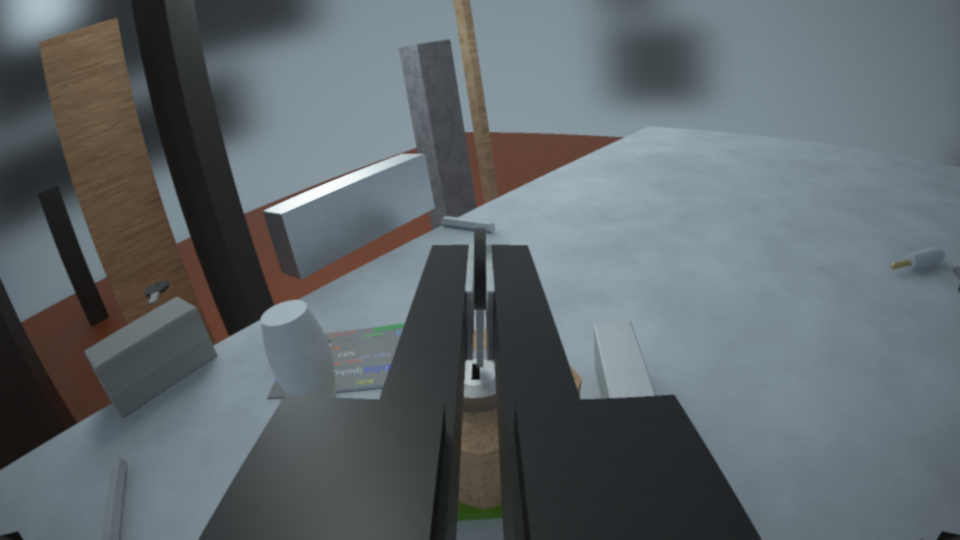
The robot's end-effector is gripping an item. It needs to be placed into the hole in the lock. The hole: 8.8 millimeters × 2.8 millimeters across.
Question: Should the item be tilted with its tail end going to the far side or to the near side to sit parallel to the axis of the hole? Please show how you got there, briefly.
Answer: Tip at (479, 365)
30 mm back along its center line: (479, 278)
If it were straight, that would be at (475, 283)
The difference has a component of 6.3 px to the far side
At about 1.53 px/mm, that's 6.3 / 1.53 = 4.1 mm
Its tail end leans asin(4.1 / 30) = 8° that way, so its tip points to the near side
Answer: near side
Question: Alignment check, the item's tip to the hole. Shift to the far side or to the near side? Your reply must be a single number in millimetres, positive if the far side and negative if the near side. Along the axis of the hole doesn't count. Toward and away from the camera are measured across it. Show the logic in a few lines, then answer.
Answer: Tip at (479, 365), hole at (475, 371)
Gap along the axis ≈ 1.9 mm
Pushed straight in, it lands at (480, 370)
Its miss has a component of 1.0 px to the far side
Scale that way ≈ 1.85 px/mm
Offset = 1.0 / 1.85 = 0.5 mm
Answer: -0.5
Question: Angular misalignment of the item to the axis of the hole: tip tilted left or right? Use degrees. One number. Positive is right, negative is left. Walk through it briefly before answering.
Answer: Tip at (479, 365)
30 mm back along its center line: (479, 278)
If it were straight, that would be at (475, 283)
The difference has a component of 4.8 px right
At about 3.36 px/mm, that's 4.8 / 3.36 = 1.4 mm
Its tail end leans asin(1.4 / 30) = 3° that way, so its tip points left
Answer: -3
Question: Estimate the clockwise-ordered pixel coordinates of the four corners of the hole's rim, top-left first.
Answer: (472, 363), (480, 363), (479, 380), (471, 380)
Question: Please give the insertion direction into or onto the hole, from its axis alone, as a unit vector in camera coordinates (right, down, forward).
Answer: [0.04, 0.90, 0.44]
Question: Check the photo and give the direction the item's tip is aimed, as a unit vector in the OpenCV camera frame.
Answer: [0.00, 0.95, 0.31]
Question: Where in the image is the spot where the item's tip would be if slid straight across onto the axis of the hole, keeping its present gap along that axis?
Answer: (475, 367)
